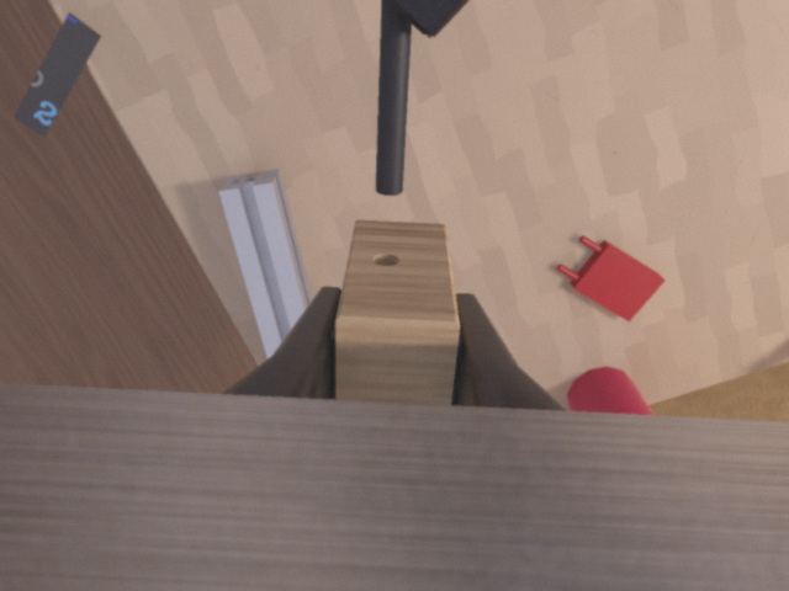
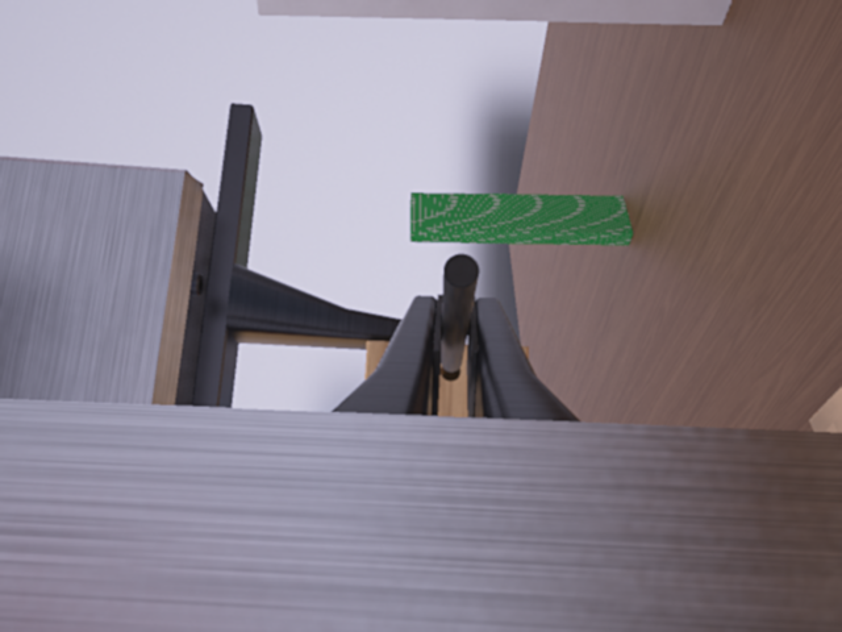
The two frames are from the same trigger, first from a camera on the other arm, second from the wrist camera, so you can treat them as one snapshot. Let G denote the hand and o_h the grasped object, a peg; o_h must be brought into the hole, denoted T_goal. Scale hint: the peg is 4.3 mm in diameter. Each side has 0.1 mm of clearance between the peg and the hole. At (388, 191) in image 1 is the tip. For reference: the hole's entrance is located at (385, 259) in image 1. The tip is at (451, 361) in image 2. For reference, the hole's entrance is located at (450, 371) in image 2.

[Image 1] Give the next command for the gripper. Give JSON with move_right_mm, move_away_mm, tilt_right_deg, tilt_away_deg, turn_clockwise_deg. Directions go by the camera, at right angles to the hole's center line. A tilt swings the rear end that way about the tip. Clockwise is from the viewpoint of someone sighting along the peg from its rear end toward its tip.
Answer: {"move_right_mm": 0.0, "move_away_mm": 0.0, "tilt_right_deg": 0, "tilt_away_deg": 0, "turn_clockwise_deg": 0}
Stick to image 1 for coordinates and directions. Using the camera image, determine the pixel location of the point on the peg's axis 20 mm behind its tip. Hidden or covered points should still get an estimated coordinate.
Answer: (394, 55)
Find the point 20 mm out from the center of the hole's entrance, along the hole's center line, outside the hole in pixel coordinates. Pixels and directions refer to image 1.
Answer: (391, 139)
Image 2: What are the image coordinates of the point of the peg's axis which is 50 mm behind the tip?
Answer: (459, 291)
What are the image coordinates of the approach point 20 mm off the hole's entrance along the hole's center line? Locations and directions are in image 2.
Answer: (452, 353)
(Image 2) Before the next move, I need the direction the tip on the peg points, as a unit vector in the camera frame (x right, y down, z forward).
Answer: [0.02, 0.25, 0.97]
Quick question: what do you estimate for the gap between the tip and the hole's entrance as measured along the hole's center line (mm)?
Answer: 11.8 mm
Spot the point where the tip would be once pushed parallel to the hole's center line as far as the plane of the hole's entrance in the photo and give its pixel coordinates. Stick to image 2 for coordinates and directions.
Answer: (450, 371)
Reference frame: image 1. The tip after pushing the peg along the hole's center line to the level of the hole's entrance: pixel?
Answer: (386, 259)
